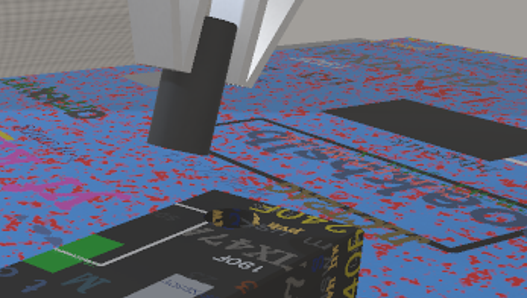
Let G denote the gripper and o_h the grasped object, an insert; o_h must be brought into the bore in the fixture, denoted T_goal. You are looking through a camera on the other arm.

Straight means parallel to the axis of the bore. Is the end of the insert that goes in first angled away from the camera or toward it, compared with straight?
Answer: toward

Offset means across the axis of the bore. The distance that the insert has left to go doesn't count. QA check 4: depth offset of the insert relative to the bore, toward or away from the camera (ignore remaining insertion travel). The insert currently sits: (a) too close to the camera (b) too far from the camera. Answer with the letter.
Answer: a

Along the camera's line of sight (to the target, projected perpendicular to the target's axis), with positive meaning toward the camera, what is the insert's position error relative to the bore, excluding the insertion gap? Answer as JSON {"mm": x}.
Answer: {"mm": 11.3}

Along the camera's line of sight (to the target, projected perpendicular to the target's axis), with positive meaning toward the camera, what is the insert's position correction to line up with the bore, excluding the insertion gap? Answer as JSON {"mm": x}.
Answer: {"mm": -11.3}

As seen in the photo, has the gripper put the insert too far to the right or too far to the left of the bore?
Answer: It has put it too far to the left.

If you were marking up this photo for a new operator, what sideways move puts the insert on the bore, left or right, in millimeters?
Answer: Right, 9.3 mm

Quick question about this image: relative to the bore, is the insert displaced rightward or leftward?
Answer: It's displaced leftward.

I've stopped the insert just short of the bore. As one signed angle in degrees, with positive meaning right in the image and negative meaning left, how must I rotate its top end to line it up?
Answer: -10°

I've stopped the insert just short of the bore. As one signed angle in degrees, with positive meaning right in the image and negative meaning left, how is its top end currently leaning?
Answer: 10°
